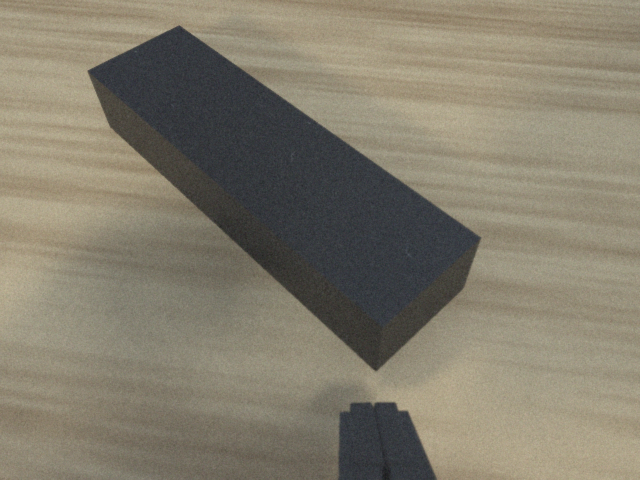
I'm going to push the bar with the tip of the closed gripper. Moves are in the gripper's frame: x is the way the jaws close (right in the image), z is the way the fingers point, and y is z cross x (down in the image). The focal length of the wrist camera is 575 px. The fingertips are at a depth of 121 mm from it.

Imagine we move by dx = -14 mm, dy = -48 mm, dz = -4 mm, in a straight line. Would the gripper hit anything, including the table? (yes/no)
no

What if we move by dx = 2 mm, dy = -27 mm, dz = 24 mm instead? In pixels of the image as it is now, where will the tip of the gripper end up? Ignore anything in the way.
(373, 274)

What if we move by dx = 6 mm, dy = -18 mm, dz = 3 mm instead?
(401, 338)
